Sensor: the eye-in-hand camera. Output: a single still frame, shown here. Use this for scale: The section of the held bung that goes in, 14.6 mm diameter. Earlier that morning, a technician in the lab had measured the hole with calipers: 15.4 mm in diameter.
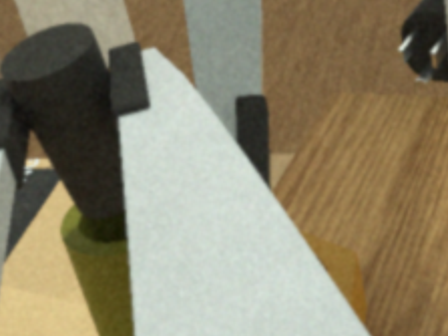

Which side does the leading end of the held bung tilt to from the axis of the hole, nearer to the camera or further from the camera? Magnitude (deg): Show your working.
If it were straight, the held bung would be seen about 57° from end-on
It's seen about 55° from end-on
Its top leans 57 - 55 = 2° nearer to the camera, so its leading end points further from the camera
So: further, 2°
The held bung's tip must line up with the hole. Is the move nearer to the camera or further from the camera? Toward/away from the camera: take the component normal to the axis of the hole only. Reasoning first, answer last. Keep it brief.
Leading end at [112, 190], hole at [121, 214]
Gap along the axis ≈ 5.8 mm
Pushed straight in, it lands at [121, 218]
Its miss has a component of 4.0 px nearer to the camera
Scale that way ≈ 3.3 px/mm
Offset = 4.0 / 3.3 = 1.2 mm
So: further
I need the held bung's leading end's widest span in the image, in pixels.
79 px
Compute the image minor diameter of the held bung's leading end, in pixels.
46 px
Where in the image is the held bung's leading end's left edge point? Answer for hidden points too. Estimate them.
[76, 206]
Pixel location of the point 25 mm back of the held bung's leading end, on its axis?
[56, 71]
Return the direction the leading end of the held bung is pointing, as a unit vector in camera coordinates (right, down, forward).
[0.33, 0.81, 0.49]
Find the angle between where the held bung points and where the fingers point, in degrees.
81°
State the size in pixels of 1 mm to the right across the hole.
5.8
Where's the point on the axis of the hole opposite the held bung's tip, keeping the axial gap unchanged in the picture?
[112, 187]
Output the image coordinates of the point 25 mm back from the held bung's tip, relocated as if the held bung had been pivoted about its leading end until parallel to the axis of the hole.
[69, 62]
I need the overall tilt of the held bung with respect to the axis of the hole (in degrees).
6°
